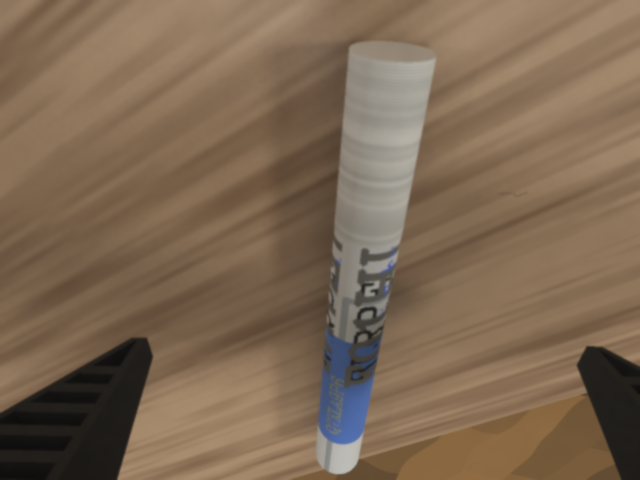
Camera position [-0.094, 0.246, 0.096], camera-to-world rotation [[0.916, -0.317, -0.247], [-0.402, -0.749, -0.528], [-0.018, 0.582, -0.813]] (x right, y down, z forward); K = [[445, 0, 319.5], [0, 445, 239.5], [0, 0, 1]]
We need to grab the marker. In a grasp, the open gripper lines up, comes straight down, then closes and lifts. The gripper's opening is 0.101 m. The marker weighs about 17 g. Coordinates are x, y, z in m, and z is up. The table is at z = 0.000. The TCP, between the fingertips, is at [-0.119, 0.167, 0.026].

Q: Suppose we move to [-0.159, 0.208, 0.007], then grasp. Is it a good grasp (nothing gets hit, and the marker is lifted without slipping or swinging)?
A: No
